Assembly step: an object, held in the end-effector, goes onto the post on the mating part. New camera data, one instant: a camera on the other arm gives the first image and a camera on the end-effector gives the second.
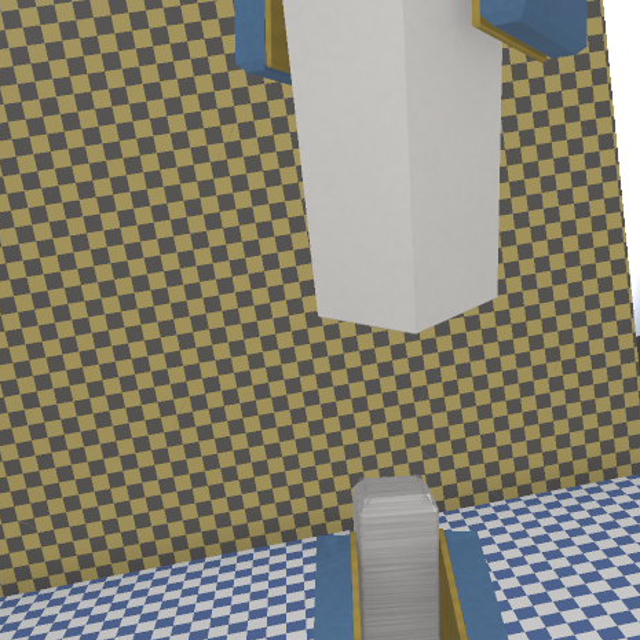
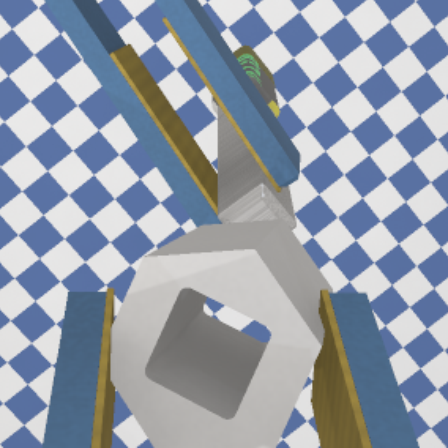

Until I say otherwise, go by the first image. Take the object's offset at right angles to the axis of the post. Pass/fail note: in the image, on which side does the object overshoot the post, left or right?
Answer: Right
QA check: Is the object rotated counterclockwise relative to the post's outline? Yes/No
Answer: Yes
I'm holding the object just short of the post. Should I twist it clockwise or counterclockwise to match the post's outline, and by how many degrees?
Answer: Clockwise, 29 degrees.
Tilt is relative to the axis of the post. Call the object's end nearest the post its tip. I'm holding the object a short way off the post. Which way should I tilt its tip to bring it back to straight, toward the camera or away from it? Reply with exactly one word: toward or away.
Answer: toward
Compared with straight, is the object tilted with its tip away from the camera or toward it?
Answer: It's tilted with its tip away from the camera.
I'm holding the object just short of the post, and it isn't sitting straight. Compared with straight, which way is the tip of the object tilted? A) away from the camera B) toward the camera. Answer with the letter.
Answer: A
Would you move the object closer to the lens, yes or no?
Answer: No
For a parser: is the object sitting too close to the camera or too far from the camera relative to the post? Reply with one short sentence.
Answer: It is too close to the camera.
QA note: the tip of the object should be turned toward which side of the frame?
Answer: Left
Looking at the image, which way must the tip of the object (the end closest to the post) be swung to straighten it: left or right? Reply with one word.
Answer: left
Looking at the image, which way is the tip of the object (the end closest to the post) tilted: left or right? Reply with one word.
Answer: right
